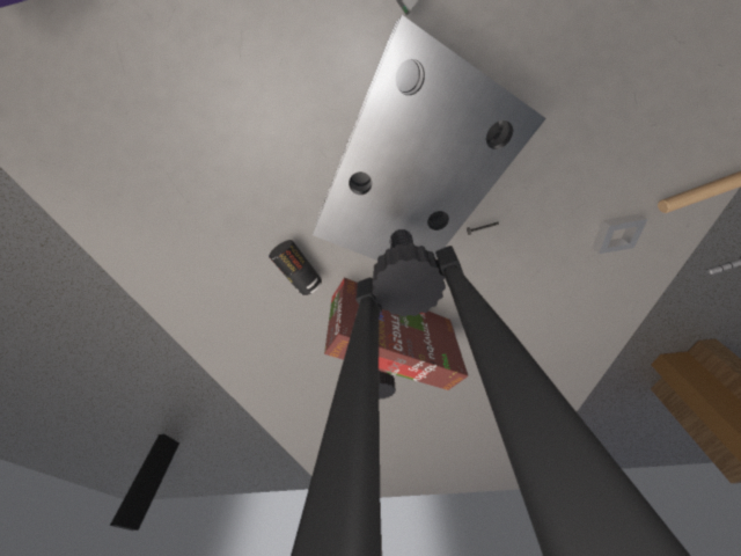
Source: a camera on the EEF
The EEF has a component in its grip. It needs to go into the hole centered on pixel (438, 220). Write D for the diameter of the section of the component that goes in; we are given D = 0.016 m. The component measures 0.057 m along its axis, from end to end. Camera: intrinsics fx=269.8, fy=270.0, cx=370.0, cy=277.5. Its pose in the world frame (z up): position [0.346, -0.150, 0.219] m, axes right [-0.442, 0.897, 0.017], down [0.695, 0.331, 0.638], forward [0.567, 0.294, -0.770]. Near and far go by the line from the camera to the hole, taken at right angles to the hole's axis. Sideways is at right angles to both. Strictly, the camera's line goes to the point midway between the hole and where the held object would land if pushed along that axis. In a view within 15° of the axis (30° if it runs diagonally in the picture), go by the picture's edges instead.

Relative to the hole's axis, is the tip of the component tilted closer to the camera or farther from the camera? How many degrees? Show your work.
Tip at (400, 238)
50 mm back along its center line: (407, 282)
If it were straight, that would be at (410, 286)
The difference has a component of 4.9 px closer to the camera
At about 1.37 px/mm, that's 4.9 / 1.37 = 3.6 mm
Its tail end leans asin(3.6 / 50) = 4° that way, so its tip points farther from the camera
Final answer: farther, 4 deg

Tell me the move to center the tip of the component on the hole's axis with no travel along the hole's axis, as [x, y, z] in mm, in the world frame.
[-15.2, 26.3, 0.0]

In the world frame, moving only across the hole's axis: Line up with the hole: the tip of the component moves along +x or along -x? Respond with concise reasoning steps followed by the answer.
Move right ≈ 28.9 mm, along [-0.74, 0.67, 0.00]
Move farther from the camera ≈ 9.4 mm, along [0.67, 0.74, 0.00]
x: 28.9 × -0.74 + 9.4 × 0.67 = -15.1 mm
Final answer: -x

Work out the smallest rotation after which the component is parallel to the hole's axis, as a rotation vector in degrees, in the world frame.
[-3, 2, 0]

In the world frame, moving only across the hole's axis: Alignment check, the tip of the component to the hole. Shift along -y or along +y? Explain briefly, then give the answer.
Move right ≈ 28.9 mm, along [-0.74, 0.67, 0.00]
Move farther from the camera ≈ 9.4 mm, along [0.67, 0.74, 0.00]
y: 28.9 × 0.67 + 9.4 × 0.74 = 26.3 mm
Final answer: +y

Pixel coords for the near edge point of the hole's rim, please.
(435, 211)

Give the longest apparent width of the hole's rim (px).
23 px

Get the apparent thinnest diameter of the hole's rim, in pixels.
18 px

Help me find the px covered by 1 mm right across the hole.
1.4

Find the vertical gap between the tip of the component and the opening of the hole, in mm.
22.1 mm

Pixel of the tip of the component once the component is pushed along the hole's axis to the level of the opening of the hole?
(397, 223)
